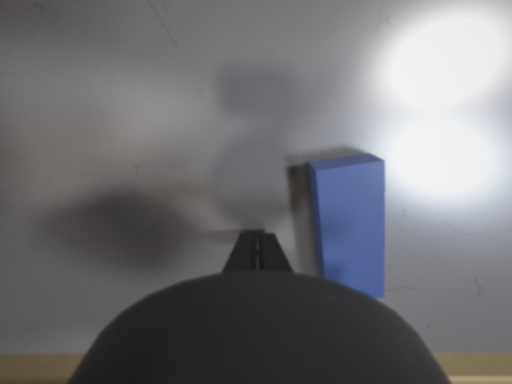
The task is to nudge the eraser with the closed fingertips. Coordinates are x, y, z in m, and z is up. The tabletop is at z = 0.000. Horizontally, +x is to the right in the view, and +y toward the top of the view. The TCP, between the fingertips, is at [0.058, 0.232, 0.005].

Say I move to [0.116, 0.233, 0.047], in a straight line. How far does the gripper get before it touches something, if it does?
All the way

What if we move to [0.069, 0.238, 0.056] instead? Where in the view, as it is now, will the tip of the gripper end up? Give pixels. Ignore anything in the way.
[305, 335]

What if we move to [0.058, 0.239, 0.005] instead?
[257, 227]

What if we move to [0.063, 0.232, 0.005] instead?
[267, 242]
